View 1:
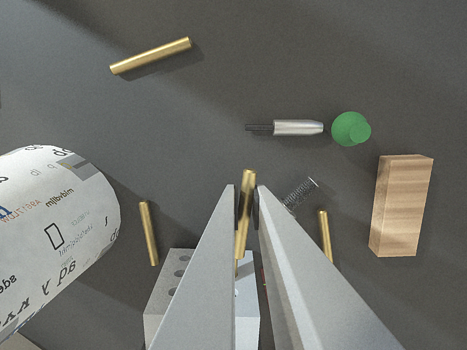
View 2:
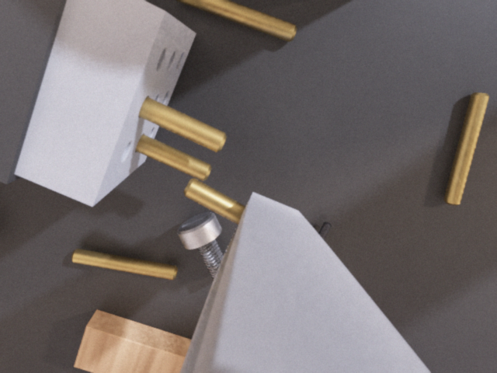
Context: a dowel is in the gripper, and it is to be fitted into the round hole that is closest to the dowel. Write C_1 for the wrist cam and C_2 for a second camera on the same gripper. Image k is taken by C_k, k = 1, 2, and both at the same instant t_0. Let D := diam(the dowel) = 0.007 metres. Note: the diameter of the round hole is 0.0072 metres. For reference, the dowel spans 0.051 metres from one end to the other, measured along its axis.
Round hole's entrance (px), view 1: (231, 292)
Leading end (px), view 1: (237, 257)
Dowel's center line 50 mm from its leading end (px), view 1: (250, 170)
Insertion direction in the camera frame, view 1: [-0.03, 0.96, 0.29]
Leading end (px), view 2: (186, 185)
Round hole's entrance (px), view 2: (126, 151)
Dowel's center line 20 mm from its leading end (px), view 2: (236, 212)
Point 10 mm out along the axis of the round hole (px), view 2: (154, 163)
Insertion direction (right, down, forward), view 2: [-0.90, -0.41, -0.12]
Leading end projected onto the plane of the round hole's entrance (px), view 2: (125, 158)
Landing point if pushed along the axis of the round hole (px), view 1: (236, 291)

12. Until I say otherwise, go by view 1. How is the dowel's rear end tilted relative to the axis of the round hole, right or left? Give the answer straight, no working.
Right

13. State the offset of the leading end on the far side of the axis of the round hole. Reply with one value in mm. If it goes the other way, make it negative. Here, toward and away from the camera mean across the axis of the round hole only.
1.4

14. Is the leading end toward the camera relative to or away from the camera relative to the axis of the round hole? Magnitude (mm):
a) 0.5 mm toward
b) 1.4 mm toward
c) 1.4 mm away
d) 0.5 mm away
c

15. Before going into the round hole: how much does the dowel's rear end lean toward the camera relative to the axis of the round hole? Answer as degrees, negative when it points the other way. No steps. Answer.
-0.2

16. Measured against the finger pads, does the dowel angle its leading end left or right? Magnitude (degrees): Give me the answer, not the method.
Left, 6.8°

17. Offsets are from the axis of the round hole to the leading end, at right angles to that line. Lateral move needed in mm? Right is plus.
-2.9 mm

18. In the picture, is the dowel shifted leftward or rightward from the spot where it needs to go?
It's shifted rightward.
